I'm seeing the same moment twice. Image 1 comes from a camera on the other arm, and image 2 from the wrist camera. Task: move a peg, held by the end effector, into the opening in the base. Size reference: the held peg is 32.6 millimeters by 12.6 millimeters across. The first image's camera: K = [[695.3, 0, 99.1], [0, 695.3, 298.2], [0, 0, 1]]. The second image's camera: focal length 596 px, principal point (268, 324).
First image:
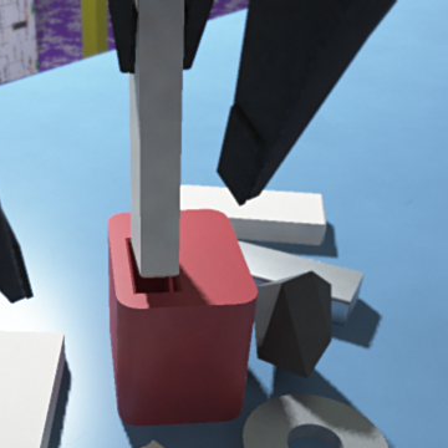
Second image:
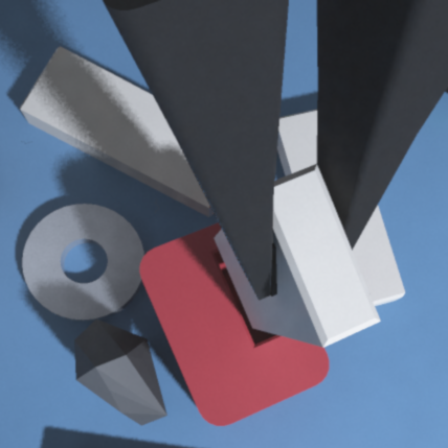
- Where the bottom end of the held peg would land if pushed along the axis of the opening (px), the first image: (153, 269)
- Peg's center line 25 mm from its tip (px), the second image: (262, 272)
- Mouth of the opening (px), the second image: (253, 290)
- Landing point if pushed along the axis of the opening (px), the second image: (249, 278)
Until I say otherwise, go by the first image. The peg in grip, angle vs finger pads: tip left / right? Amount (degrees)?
0 degrees
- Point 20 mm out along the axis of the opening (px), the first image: (153, 213)
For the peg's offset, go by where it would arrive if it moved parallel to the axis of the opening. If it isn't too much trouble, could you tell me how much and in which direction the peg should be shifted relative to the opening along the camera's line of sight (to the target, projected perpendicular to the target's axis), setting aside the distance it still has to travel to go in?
4.2 mm away from the camera
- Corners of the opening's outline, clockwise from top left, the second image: (214, 252), (252, 237), (293, 327), (254, 344)
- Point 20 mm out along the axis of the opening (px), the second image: (259, 278)
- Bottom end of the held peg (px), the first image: (153, 259)
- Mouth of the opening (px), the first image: (152, 263)
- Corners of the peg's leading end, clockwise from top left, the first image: (134, 244), (162, 243), (174, 276), (143, 277)
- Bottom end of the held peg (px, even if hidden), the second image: (250, 276)
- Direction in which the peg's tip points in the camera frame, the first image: [0.03, 0.90, 0.43]
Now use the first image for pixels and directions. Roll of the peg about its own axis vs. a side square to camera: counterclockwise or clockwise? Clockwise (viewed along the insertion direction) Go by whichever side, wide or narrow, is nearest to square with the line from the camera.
Counterclockwise
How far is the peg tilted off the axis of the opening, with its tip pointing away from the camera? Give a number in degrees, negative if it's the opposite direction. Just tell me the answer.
-10
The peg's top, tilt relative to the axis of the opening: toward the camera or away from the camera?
Away
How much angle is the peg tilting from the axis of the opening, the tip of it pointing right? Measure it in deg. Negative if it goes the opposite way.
1
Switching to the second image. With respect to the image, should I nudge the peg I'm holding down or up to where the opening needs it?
down
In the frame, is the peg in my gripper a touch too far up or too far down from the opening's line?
up
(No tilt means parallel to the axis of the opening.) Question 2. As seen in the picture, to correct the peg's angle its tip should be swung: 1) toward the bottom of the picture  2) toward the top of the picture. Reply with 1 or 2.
1
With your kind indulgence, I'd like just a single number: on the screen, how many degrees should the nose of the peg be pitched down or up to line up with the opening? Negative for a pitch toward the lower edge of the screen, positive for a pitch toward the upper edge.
-9°
